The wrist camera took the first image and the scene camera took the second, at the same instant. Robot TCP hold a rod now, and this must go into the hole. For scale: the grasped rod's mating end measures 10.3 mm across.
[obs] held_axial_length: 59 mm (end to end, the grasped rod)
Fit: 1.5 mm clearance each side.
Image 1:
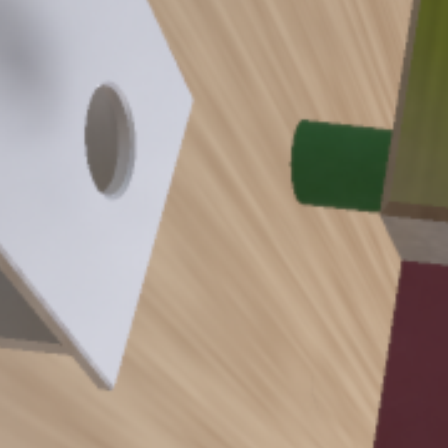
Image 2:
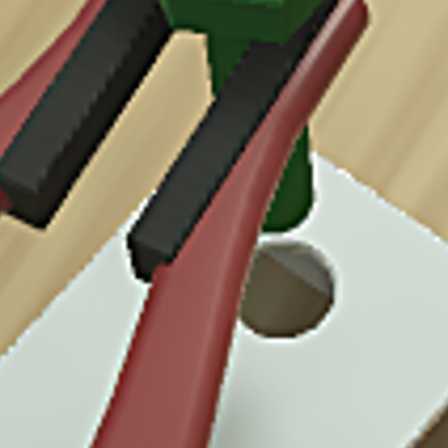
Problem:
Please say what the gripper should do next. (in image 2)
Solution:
It's lined up and straight, so slide it straight in.
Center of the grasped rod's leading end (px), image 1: (303, 162)
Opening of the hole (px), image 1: (111, 141)
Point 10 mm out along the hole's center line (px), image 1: (191, 150)
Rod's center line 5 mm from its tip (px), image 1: (342, 167)
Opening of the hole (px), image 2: (281, 289)
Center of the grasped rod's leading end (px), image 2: (270, 196)
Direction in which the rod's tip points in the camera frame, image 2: [-0.04, 0.38, 0.92]
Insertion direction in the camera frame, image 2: [-0.04, 0.38, 0.92]
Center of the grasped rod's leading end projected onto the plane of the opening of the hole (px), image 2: (280, 289)
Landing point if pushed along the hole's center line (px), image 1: (111, 140)
